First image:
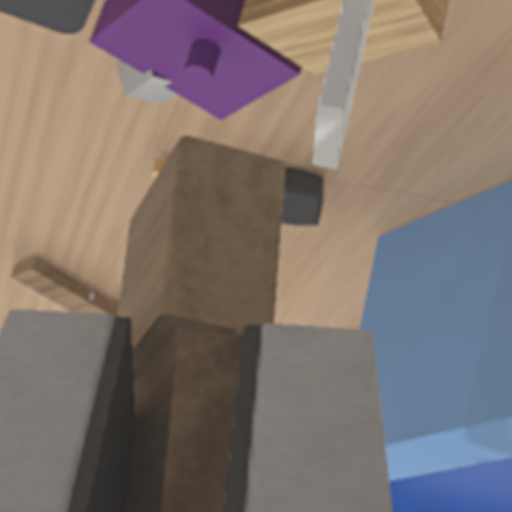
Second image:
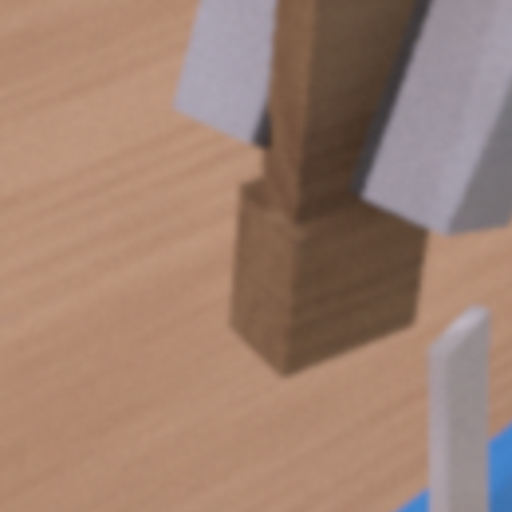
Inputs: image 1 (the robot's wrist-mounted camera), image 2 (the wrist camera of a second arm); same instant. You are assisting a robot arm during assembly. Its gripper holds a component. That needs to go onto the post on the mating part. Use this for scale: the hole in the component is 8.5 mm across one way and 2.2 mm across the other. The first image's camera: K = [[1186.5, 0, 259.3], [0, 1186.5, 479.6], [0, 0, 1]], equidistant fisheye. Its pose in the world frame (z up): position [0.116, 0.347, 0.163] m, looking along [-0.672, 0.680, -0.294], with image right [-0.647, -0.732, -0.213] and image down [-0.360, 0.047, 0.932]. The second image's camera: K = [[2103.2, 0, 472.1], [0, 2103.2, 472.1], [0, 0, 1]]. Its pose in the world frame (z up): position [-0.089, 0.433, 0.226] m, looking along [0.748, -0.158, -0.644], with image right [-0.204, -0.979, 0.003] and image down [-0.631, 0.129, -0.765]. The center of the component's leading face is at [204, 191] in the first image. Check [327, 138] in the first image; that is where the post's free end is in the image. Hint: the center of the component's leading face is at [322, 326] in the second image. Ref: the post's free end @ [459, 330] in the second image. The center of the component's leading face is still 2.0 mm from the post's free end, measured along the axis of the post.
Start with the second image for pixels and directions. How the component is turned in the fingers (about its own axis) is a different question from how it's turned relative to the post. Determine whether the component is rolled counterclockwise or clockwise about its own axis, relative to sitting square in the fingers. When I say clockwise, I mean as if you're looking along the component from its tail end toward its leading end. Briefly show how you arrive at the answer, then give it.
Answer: Across its leading end, its midline runs from [253, 353] to [389, 299]
Square in the fingers, that would run from [276, 369] to [367, 285]
So it's rolled about 21° clockwise
So: Clockwise
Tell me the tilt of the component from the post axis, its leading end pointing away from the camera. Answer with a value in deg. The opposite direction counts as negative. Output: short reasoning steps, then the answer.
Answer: If it were straight, the component would be seen about 54° from end-on
It's seen about 50° from end-on
Its tail end leans 54 - 50 = 4° toward the camera, so its leading end points away from the camera
So: +4
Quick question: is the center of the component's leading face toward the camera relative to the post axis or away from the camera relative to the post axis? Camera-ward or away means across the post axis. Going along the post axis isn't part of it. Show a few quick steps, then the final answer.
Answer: The second image: leading end at [322, 326], post at [459, 330]
The first image: leading end at [204, 191], post at [327, 138]
Let g be the gap along the axis, d the offset away from the second image's camera, and s the offset to the right in the second image
s ≈ -12.3 mm
In the second image it looks 0.3 mm out along the axis: 0.81 g + 0.59 d + 0.02 s = 0.3
In the first image it looks 6.5 mm out along the axis: 0.83 g - 0.45 d - 0.33 s = 6.5
Solving: g = 2.0 mm, d = -1.8 mm
So: Toward
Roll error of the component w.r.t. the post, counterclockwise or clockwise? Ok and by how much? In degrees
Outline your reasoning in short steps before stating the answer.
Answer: Across its leading end, its midline runs from [253, 353] to [389, 299]
Matched to the post, that would run from [276, 369] to [367, 285]
So it's rolled about 21° clockwise
So: Clockwise, 21°
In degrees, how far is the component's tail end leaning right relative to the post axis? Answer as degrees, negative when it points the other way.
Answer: +7
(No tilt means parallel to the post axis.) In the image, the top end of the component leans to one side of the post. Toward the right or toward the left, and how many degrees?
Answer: Toward the right, 7°
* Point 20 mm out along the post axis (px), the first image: [273, 373]
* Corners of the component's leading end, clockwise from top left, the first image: [182, 131], [288, 159], [222, 243], [128, 220]
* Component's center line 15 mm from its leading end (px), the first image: [186, 357]
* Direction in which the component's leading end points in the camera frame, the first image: [0.07, -0.95, 0.31]
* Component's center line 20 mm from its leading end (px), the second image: [343, 143]
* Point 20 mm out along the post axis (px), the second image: [458, 140]
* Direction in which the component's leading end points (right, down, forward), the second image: [-0.13, 0.72, 0.69]
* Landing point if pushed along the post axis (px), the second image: [323, 344]
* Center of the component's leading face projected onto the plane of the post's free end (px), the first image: [209, 171]
